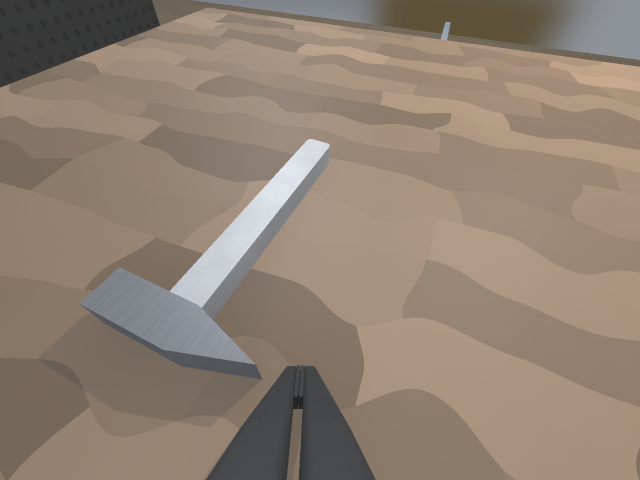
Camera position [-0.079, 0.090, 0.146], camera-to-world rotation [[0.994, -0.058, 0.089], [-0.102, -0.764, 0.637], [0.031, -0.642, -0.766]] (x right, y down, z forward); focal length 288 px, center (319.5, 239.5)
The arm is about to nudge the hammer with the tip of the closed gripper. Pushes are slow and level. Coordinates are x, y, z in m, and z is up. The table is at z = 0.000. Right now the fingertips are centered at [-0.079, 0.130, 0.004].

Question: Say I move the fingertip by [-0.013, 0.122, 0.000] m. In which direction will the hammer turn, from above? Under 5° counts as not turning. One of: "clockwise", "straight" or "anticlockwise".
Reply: anticlockwise
